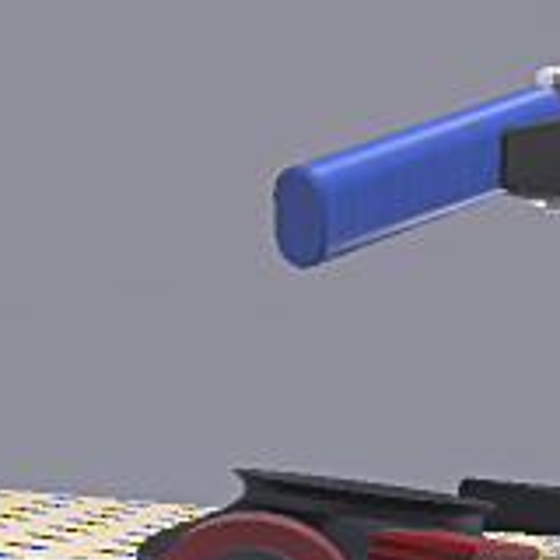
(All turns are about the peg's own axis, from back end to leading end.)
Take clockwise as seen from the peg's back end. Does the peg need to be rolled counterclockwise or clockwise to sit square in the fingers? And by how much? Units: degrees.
0 deg
